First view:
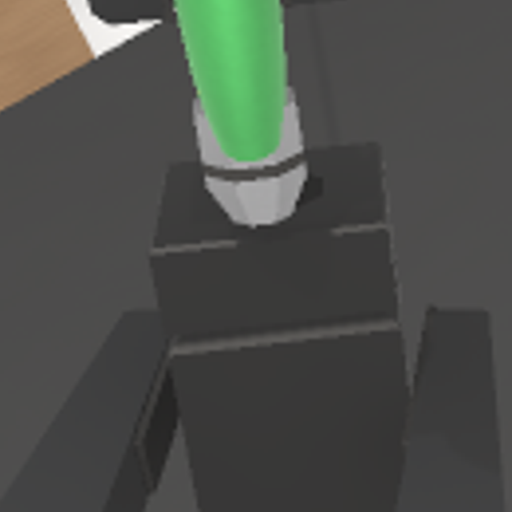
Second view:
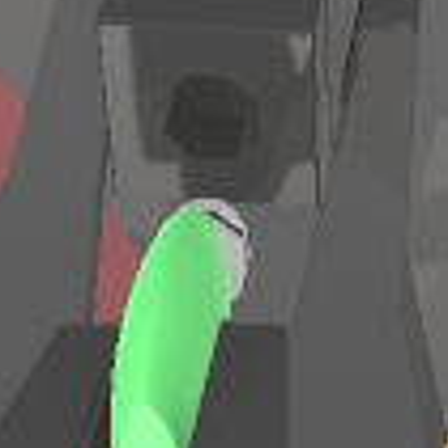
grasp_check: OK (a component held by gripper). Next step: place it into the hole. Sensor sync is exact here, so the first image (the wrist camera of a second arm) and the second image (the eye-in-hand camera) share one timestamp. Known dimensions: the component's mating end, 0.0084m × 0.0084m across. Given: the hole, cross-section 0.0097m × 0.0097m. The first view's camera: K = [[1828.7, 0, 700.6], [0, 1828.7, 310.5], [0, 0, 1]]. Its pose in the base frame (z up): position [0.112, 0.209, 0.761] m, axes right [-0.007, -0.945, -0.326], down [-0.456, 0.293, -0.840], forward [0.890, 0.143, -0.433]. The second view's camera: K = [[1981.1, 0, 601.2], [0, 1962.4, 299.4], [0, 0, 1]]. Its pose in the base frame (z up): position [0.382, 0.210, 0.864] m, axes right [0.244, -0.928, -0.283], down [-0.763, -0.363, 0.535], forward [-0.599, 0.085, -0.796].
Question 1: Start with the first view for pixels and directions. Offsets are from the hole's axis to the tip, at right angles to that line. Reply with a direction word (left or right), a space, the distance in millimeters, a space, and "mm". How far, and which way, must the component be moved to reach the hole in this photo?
right 1.0 mm

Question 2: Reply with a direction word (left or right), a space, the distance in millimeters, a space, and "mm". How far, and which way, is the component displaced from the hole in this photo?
left 1.0 mm

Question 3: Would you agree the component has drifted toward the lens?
Yes

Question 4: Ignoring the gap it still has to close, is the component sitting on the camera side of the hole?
Yes

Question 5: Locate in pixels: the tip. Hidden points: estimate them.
[262, 213]

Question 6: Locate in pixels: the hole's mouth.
[271, 191]

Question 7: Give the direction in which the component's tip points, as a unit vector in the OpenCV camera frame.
[0.04, 0.89, 0.46]

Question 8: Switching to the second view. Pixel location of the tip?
[211, 217]

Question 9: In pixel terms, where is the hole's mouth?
[211, 118]

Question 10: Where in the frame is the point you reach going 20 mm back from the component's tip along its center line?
[177, 342]

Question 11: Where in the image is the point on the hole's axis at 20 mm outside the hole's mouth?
[176, 237]

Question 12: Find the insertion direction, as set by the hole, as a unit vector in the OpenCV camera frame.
[0.00, -0.62, 0.79]

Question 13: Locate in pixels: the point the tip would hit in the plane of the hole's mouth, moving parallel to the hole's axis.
[215, 204]

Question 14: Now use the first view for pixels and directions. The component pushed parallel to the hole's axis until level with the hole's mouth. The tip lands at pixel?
[266, 237]
